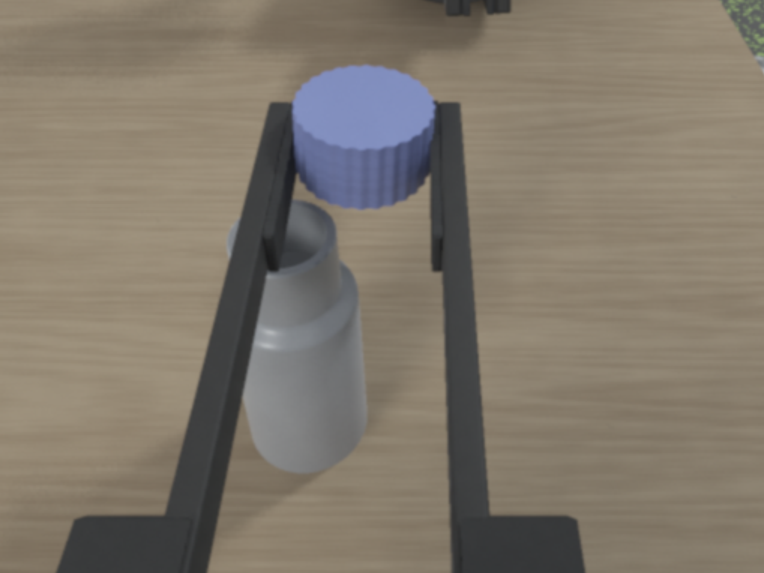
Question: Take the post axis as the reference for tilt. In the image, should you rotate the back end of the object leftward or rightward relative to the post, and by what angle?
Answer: Leftward, 3.0°
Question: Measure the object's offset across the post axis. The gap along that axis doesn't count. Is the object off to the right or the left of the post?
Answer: It's off to the right.
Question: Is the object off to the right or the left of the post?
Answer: It's off to the right.
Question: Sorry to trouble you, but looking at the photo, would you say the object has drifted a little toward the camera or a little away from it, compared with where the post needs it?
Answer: away
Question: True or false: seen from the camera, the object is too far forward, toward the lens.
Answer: False
